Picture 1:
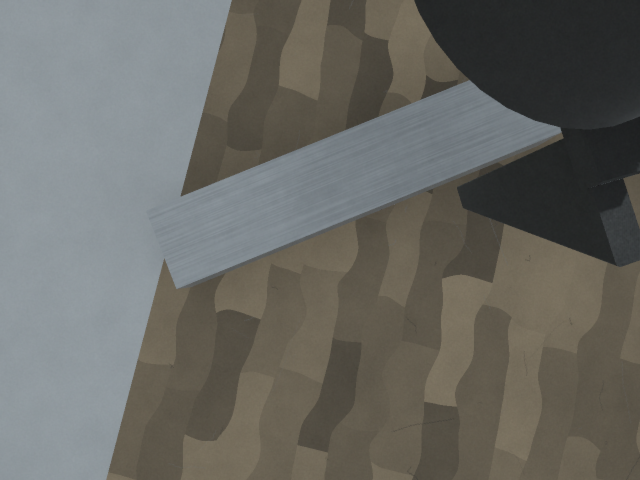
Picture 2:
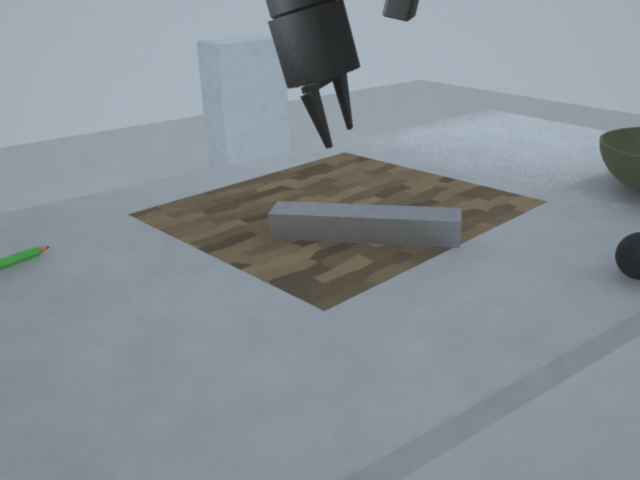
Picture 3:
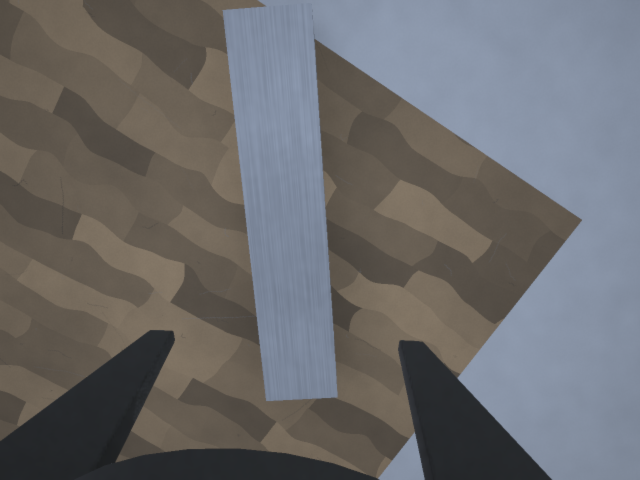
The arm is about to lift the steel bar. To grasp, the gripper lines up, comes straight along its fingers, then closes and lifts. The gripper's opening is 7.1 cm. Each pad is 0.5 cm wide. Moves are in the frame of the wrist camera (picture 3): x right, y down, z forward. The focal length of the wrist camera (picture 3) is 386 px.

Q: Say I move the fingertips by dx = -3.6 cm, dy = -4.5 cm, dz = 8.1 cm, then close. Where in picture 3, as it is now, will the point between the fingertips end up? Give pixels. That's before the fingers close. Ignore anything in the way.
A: (231, 214)

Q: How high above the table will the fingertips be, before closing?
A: 1.9 cm

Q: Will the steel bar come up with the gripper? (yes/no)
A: no

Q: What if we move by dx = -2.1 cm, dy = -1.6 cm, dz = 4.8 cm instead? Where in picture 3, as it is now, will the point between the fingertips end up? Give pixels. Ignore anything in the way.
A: (247, 276)

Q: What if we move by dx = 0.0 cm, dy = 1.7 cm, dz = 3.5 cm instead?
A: (293, 359)

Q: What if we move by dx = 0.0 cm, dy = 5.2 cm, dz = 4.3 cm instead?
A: (295, 434)
